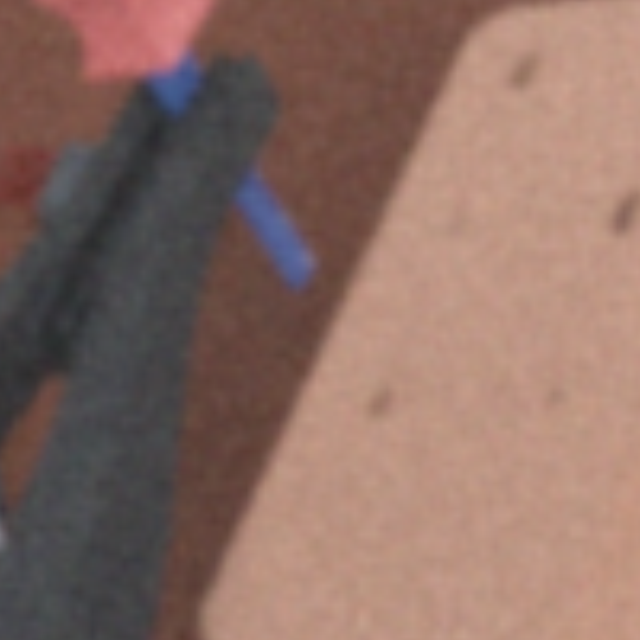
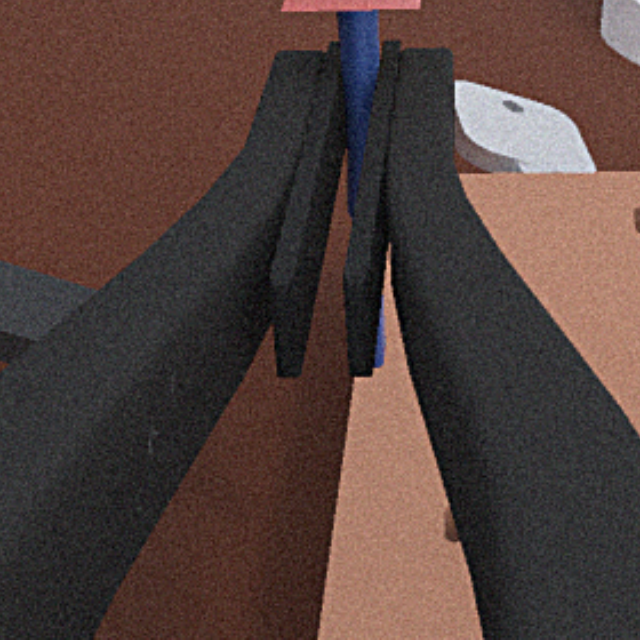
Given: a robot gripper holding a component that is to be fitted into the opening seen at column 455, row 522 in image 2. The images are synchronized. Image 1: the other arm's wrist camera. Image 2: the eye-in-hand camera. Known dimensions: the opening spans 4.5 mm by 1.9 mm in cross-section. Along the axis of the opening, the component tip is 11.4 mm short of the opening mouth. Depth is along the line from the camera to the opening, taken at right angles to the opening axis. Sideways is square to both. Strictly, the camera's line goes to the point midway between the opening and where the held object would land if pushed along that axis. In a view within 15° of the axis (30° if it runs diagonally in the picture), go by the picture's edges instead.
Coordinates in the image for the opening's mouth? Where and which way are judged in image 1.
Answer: (380, 399)
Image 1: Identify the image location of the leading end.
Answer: (302, 275)
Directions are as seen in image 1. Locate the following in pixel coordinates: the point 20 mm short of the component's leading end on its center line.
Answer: (211, 131)
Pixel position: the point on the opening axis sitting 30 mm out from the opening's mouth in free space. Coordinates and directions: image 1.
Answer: (246, 187)
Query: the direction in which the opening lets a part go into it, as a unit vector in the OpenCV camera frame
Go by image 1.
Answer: [0.39, 0.69, 0.61]
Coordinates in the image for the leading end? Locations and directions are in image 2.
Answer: (377, 354)
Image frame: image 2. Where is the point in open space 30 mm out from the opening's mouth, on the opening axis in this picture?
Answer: (446, 190)
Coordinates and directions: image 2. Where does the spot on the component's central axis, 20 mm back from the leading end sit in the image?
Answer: (364, 133)
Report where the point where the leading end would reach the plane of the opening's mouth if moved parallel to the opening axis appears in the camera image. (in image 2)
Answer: (382, 468)
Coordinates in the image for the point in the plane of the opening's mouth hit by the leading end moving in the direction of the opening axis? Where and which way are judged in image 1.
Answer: (350, 350)
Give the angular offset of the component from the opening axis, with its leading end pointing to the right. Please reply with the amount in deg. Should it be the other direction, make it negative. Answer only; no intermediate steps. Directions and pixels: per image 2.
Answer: 0
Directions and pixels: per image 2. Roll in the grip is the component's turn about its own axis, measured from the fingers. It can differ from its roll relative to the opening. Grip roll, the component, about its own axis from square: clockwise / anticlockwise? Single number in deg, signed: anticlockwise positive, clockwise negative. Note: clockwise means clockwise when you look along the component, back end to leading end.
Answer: 0
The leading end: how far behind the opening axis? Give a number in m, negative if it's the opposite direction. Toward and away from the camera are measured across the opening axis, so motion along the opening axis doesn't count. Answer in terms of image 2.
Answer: 0.007
